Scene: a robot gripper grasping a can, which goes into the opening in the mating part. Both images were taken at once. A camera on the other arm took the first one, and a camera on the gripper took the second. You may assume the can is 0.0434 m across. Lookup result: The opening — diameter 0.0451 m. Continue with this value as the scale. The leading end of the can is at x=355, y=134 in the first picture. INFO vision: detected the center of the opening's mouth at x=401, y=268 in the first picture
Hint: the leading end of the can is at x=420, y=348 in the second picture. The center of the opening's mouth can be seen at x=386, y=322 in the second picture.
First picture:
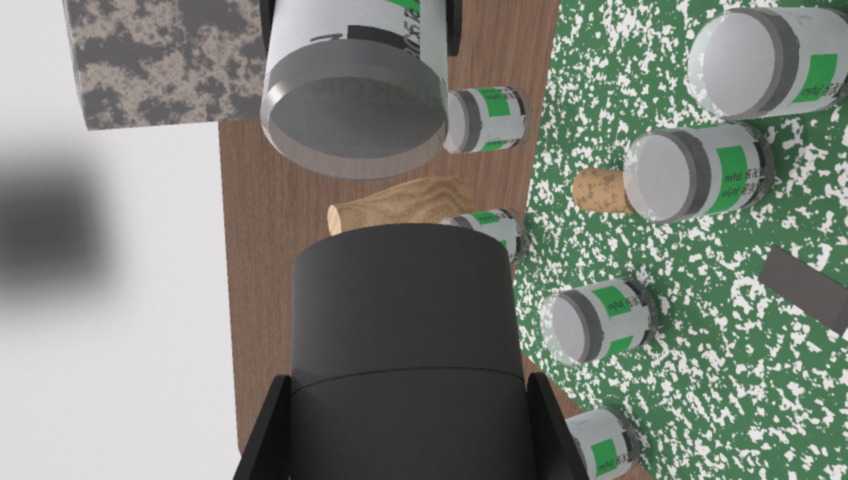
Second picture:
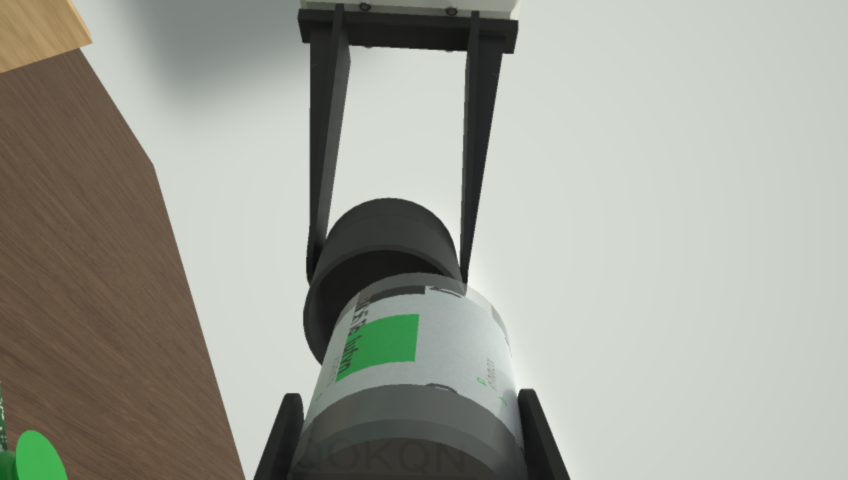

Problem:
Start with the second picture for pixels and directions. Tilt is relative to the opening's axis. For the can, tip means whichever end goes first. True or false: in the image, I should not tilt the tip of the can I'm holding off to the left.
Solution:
False
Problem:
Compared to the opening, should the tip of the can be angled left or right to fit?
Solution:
Left.
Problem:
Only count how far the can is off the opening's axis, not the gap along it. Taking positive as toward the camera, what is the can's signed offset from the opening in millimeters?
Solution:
+8.0 mm
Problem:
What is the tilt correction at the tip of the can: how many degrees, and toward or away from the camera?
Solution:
4.4° away from the camera
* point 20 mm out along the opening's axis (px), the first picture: x=397, y=190
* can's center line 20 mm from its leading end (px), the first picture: x=358, y=68
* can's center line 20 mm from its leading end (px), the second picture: x=416, y=398
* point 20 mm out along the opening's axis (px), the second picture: x=384, y=356
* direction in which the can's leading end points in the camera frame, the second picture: [0.04, -0.40, 0.92]
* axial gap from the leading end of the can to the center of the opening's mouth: 30.5 mm
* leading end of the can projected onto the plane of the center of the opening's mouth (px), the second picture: x=418, y=297
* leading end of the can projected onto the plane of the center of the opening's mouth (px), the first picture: x=358, y=256
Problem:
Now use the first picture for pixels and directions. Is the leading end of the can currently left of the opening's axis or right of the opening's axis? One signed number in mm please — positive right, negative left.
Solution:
-9.3
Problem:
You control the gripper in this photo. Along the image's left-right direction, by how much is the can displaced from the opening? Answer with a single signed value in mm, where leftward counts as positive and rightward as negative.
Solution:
+9.3 mm
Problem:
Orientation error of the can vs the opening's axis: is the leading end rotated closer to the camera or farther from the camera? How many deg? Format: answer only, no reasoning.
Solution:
4.4 degrees closer
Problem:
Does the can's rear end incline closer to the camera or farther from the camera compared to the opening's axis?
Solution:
farther
